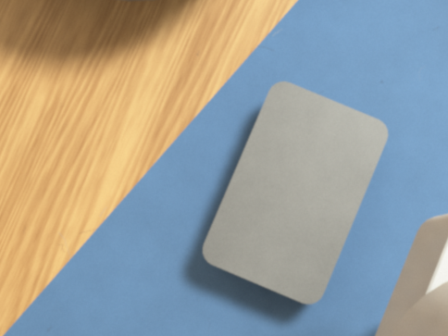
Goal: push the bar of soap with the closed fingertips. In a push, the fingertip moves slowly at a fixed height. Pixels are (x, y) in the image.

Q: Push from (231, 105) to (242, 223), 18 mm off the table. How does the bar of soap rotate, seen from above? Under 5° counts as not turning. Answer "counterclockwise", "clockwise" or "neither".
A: counterclockwise

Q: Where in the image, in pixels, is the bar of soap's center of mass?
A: (295, 193)

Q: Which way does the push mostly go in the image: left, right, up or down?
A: down
